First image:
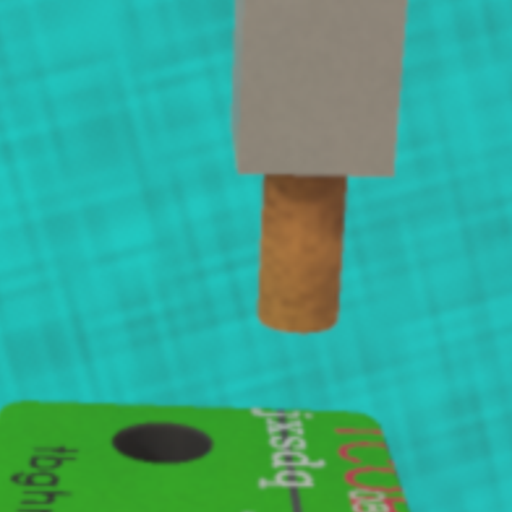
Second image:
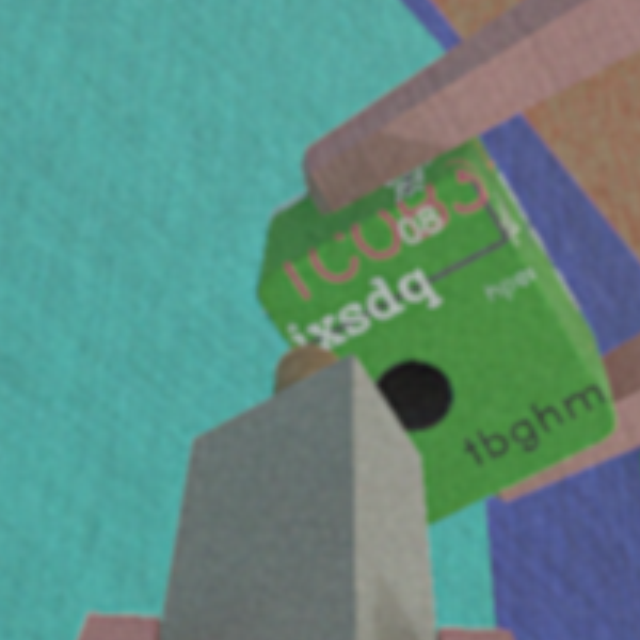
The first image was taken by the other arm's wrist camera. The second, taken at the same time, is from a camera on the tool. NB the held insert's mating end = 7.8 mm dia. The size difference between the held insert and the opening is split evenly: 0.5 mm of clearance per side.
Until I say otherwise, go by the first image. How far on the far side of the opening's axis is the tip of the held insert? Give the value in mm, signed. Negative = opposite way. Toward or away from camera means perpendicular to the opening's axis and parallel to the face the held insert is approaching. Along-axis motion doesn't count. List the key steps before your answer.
The first image: tip at [297, 319], opening at [162, 442]
The second image: tip at [309, 375], opening at [413, 396]
Let g be the gap along the axis, d the offset away from the first image's camera, and s the offset to the right in the first image
s ≈ 12.3 mm
In the first image it looks 12.2 mm out along the axis: 0.91 g + 0.41 d - 0.02 s = 12.2
In the second image it looks -11.2 mm across the axis (right is positive): -0.9 d - 0.43 s = -11.2
Solving: g = 10.7 mm, d = 6.6 mm
So: 6.6
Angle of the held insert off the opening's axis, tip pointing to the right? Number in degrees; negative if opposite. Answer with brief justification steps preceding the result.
Tip at [297, 319]
20 mm back along its center line: [308, 115]
If it were straight, that would be at [311, 114]
The difference has a component of 2.8 px to the left
At about 10.94 px/mm, that's 2.8 / 10.94 = 0.3 mm
Its tail end leans asin(0.3 / 20) = 1° that way, so its tip points to the right
So: 1
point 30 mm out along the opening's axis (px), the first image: [173, 130]
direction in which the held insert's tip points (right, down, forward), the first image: [-0.02, 0.94, 0.34]
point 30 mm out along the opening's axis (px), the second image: [417, 529]
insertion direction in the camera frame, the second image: [0.04, -0.40, 0.92]
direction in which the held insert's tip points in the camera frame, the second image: [0.01, -0.40, 0.92]
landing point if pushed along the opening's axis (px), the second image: [313, 334]
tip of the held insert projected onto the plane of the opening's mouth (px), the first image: [290, 421]
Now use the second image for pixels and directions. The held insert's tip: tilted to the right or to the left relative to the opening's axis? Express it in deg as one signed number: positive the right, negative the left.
-1
